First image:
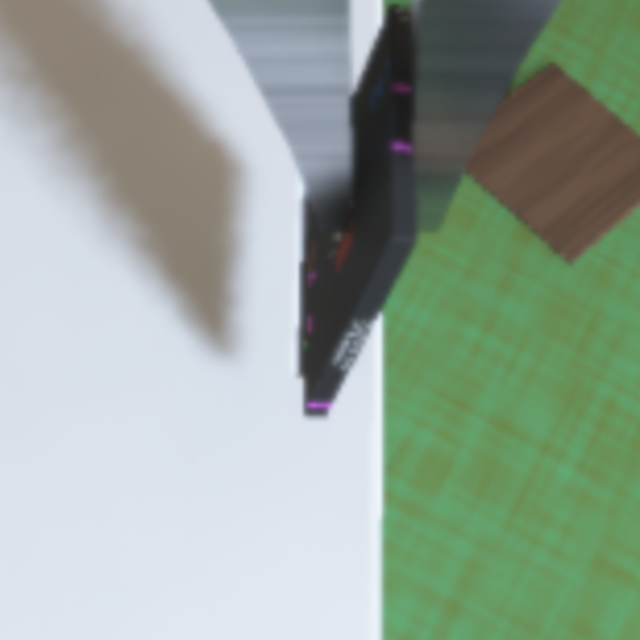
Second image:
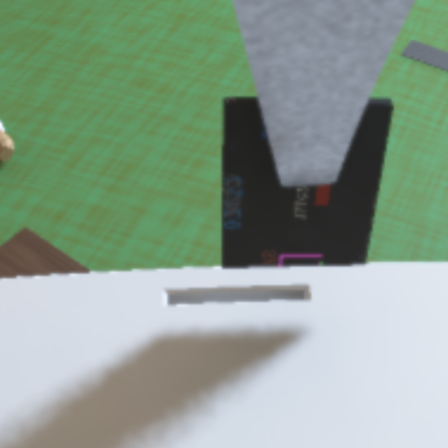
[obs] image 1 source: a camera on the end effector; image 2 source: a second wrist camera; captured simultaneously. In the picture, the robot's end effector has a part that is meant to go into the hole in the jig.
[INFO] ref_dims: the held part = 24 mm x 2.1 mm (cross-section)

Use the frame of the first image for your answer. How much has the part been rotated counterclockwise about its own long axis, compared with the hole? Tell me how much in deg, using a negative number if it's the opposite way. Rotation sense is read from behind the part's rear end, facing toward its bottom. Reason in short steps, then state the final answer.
Across its bottom, its midline runs from (305, 307) to (327, 309)
Matched to the hole, that would run from (305, 307) to (327, 309)
So it's rolled about 0°
Answer: 0
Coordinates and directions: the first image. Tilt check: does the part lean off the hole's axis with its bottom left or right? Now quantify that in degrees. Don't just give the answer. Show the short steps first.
Bottom at (316, 308)
30 mm back along its center line: (396, 129)
If it were straight, that would be at (367, 125)
The difference has a component of 28.9 px right
At about 12.58 px/mm, that's 28.9 / 12.58 = 2.3 mm
Its rear end leans asin(2.3 / 30) = 4° that way, so its bottom points left
Answer: left, 4 degrees
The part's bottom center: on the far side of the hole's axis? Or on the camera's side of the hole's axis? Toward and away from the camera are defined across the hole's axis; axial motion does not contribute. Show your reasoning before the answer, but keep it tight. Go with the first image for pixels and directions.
The first image: bottom at (316, 308), hole at (312, 271)
The second image: bottom at (293, 263), hole at (237, 294)
Let g be the gap along the axis, d the offset away from the first image's camera, and s the offset to the right in the first image
s ≈ 1.4 mm
In the first image it looks -3.4 mm out along the axis: 0.53 g + 0.85 d - 0.01 s = -3.4
In the second image it looks 9.2 mm across the axis (right is positive): -0.99 d + 0.11 s = 9.2
Solving: g = 8.3 mm, d = -9.1 mm
Answer: camera's side
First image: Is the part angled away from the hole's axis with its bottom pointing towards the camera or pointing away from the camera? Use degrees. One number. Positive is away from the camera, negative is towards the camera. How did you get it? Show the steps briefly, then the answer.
If it were straight, the part would be seen about 31° from end-on
It's seen about 32° from end-on
Its rear end leans 32 - 31 = 1° away from the camera, so its bottom points towards the camera
Answer: -1
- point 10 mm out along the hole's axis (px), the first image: (325, 220)
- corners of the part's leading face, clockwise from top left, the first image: (308, 206), (329, 208), (324, 419), (302, 417)
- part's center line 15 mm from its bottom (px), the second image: (300, 192)
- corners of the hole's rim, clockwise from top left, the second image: (166, 292), (306, 287), (307, 297), (166, 302)
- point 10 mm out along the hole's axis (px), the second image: (238, 255)
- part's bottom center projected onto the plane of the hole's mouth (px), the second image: (290, 294)
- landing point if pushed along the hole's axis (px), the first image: (305, 347)
